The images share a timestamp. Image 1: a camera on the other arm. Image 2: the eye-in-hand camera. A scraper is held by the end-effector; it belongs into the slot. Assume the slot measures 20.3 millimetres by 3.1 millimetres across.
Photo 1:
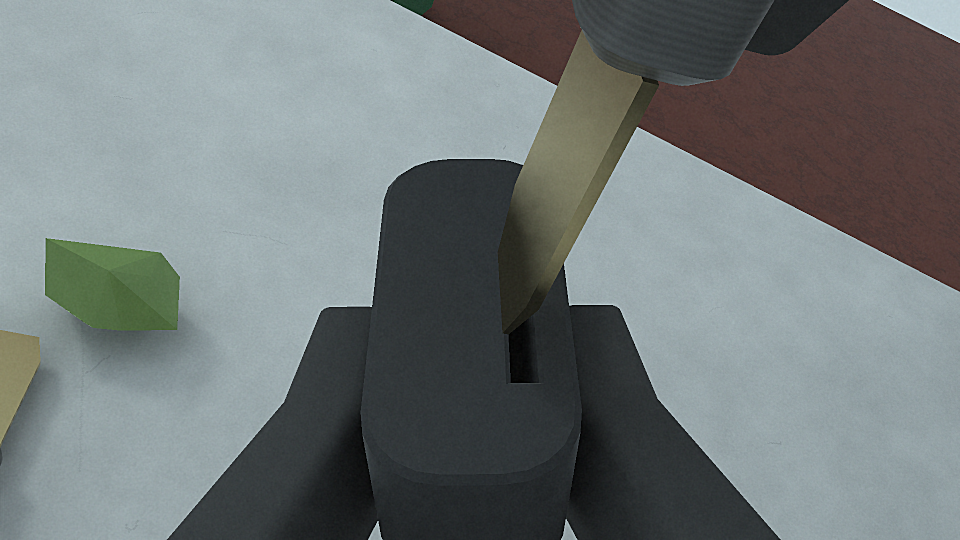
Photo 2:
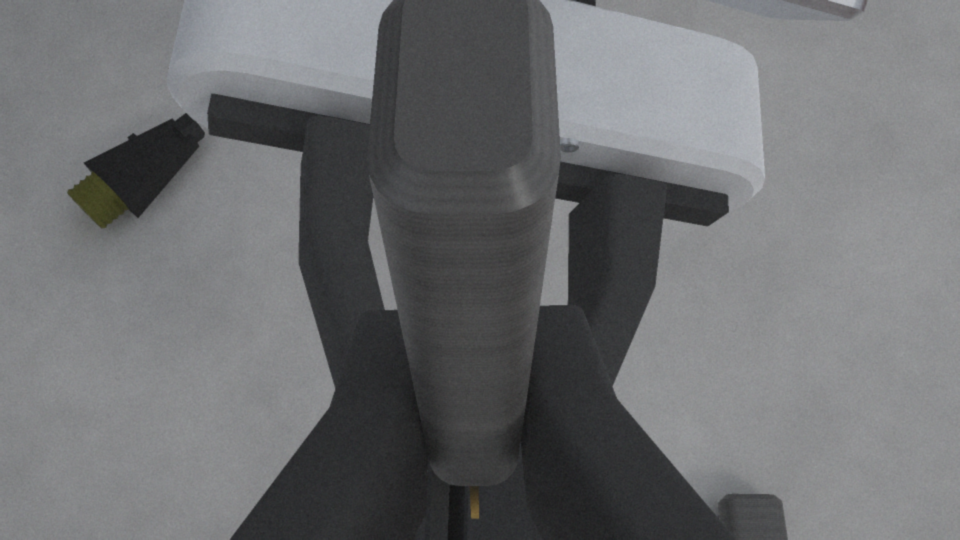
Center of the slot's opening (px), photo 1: (520, 310)
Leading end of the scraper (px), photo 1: (502, 291)
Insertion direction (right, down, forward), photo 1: [0.00, 0.70, 0.71]
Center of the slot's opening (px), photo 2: (457, 487)
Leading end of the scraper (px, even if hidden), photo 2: (475, 477)
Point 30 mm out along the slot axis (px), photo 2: (506, 445)
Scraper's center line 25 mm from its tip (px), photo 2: (474, 437)
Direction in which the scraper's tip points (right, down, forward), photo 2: [0.00, 0.49, 0.87]
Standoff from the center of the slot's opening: 4 mm
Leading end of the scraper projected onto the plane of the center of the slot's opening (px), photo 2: (469, 482)
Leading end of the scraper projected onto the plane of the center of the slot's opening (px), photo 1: (501, 317)

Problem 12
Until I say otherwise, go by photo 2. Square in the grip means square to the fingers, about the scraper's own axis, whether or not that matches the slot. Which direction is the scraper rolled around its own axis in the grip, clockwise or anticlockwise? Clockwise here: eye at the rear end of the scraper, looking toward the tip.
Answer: Clockwise

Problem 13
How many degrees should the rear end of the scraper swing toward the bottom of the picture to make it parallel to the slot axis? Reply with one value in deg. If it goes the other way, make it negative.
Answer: 1

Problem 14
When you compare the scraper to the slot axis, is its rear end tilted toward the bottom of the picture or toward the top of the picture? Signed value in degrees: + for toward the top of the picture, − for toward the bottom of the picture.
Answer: 1

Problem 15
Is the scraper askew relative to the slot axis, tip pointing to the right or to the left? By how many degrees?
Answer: Right, 17 degrees

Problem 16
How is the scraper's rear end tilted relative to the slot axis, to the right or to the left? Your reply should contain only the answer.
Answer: Left
